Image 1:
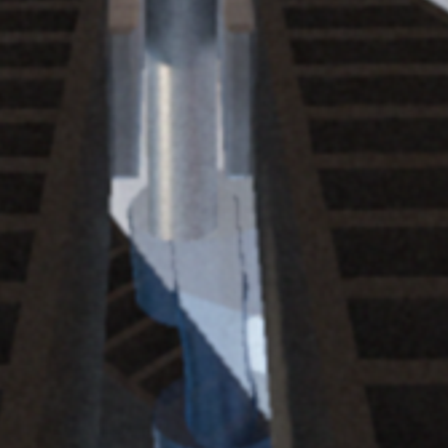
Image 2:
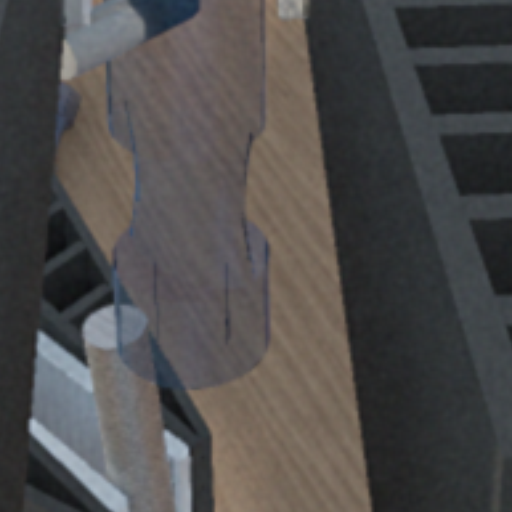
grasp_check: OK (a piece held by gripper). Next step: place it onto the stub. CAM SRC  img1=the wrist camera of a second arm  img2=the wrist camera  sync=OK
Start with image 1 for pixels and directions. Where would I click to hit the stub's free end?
[182, 225]
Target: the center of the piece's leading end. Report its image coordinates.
[201, 201]
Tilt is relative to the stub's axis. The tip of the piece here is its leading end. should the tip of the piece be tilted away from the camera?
yes
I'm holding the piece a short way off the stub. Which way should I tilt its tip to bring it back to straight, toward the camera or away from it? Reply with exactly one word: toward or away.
away
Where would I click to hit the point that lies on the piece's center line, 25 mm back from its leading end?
[222, 406]
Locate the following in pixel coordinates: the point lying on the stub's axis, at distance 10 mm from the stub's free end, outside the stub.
[183, 318]
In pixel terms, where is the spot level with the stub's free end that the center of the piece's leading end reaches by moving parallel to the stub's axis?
[201, 182]
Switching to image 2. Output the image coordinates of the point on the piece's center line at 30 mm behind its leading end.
[186, 74]
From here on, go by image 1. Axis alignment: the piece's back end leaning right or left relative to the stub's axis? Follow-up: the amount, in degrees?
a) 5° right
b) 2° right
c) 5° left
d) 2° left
a
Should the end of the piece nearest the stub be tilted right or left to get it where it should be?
right
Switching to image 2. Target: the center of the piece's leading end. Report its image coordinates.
[193, 338]
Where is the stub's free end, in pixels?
[114, 326]
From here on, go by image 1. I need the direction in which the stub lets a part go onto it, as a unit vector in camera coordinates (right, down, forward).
[-0.01, -0.97, -0.24]
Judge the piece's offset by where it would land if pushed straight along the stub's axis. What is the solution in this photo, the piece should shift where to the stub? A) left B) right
A
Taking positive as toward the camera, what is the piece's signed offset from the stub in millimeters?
-10.3 mm
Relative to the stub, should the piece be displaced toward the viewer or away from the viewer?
Toward the viewer
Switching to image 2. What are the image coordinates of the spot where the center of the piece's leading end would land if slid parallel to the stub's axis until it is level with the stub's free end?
[195, 355]
